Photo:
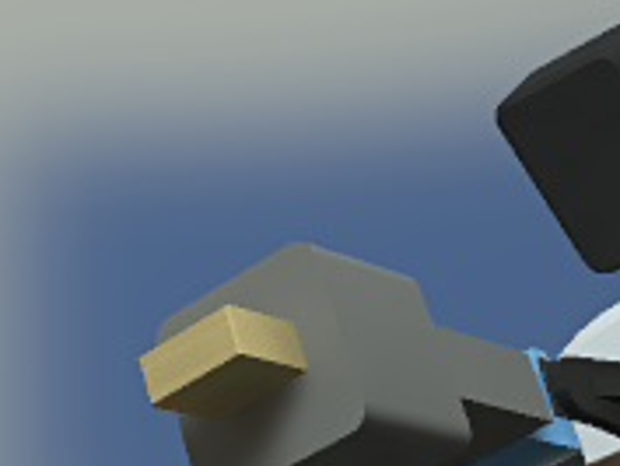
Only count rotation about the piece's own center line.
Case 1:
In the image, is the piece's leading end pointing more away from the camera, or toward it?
toward
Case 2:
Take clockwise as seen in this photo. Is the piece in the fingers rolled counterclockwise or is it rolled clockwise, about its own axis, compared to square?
counterclockwise
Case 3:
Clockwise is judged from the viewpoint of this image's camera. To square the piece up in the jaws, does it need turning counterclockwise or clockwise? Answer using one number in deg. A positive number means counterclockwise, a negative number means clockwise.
-3
